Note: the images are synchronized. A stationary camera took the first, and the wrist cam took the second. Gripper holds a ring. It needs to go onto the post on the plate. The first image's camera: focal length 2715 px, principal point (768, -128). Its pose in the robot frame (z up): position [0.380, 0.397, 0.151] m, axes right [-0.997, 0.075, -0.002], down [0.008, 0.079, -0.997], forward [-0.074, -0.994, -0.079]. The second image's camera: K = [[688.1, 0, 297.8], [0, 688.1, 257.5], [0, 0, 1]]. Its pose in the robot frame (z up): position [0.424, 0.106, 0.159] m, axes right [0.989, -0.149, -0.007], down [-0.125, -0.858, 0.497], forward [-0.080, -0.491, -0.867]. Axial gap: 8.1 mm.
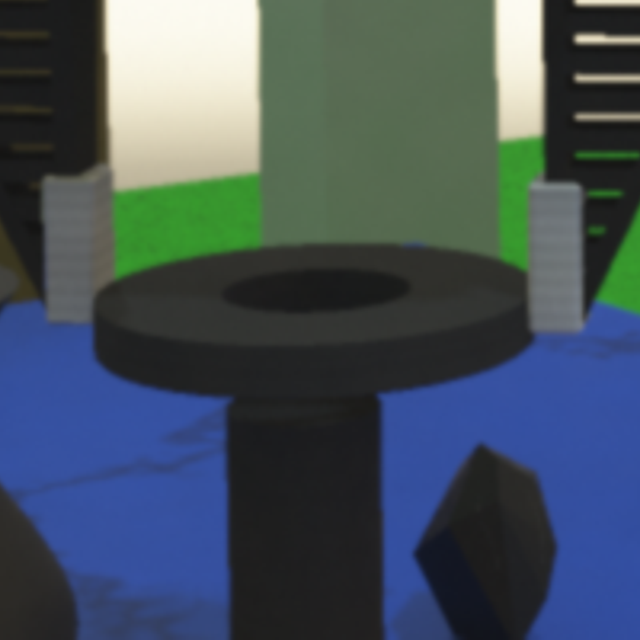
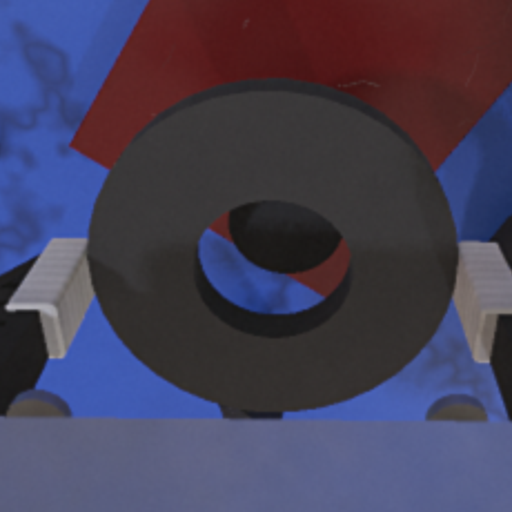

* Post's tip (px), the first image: (303, 405)
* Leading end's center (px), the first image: (317, 341)
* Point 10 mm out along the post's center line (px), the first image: (302, 327)
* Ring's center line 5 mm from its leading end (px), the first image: (316, 302)
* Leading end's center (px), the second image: (274, 251)
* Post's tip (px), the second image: (286, 224)
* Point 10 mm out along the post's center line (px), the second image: (285, 253)
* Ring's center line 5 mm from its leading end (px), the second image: (273, 267)
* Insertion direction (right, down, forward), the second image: [0.01, -0.50, 0.87]
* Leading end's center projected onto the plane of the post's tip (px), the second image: (276, 228)
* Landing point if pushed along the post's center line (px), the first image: (318, 403)
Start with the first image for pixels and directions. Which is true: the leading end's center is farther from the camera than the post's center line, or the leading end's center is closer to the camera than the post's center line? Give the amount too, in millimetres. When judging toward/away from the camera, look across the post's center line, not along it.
Farther, 0.4 mm
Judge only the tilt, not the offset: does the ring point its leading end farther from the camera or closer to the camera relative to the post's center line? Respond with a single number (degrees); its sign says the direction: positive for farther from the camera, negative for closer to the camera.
0.1
